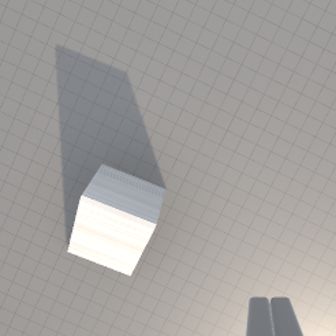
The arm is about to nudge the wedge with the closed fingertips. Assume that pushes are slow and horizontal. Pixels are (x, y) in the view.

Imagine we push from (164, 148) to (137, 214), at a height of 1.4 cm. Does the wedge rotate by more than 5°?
Yes
